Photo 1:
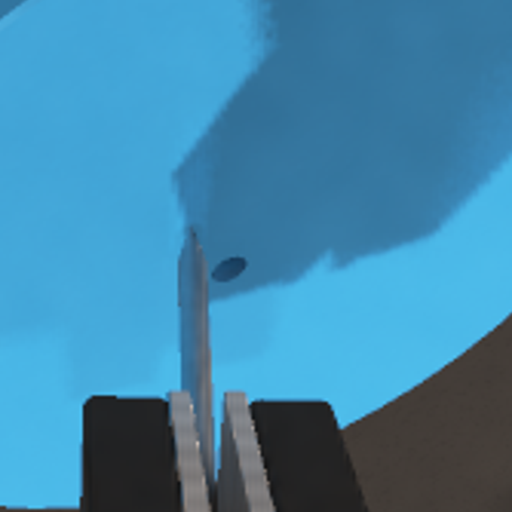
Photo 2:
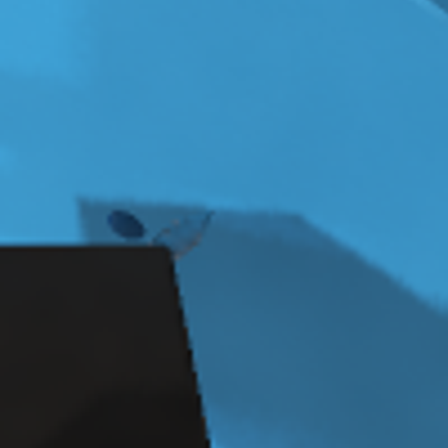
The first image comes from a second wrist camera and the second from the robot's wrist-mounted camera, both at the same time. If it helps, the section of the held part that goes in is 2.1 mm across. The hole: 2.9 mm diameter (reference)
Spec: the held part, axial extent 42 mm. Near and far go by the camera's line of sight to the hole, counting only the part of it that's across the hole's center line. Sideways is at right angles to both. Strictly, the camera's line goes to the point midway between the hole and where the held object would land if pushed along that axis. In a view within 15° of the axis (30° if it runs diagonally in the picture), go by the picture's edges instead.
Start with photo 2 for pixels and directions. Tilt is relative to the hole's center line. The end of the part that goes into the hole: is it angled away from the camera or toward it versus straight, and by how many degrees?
Away from the camera, 16.5°

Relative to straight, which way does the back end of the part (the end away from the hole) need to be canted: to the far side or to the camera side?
Far side

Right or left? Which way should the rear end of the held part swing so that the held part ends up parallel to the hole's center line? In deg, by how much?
Right, 13.4°

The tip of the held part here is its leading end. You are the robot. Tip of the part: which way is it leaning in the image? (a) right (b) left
a

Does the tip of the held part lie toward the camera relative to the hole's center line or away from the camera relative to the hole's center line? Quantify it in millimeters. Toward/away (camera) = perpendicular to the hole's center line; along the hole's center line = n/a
Toward, 6.4 mm

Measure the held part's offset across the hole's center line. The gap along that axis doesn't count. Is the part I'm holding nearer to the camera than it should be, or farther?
It's nearer than it should be.
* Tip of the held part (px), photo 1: [190, 227]
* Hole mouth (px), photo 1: [229, 269]
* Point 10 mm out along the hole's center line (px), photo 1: [284, 370]
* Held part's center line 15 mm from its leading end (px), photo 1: [197, 408]
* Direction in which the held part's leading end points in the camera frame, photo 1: [0.03, -0.84, 0.54]
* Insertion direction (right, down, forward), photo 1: [-0.32, -0.74, 0.59]
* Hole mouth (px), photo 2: [126, 225]
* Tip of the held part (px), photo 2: [210, 212]
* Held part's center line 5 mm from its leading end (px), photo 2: [174, 242]
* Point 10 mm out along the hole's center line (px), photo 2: [65, 328]
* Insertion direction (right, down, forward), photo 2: [0.46, -0.70, 0.55]
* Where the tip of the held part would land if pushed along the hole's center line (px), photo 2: [211, 210]
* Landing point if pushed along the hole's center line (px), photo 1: [189, 225]
